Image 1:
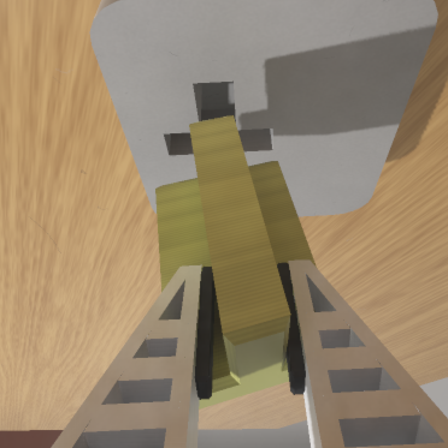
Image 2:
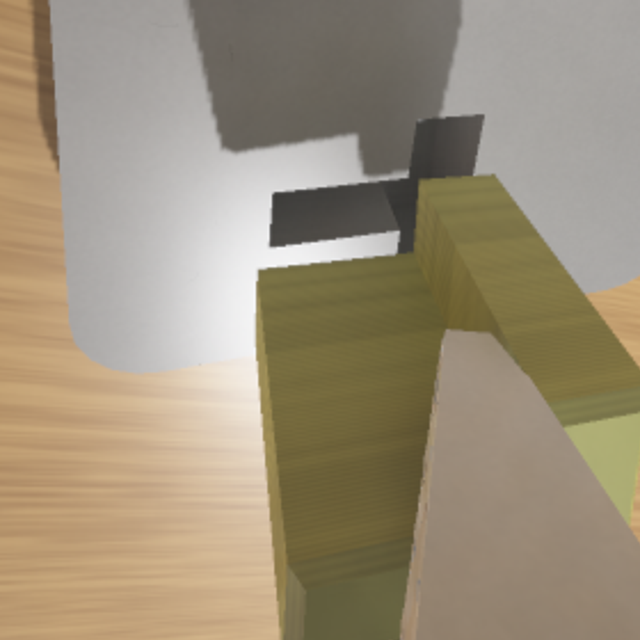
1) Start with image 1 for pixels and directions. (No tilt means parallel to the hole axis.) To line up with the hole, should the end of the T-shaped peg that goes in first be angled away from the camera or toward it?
toward
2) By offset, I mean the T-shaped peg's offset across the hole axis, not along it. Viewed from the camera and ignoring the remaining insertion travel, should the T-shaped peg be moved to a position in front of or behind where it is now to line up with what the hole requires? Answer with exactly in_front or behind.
behind
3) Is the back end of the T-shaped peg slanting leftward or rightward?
It slants rightward.
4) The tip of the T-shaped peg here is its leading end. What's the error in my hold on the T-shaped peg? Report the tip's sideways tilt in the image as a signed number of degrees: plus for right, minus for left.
-10°
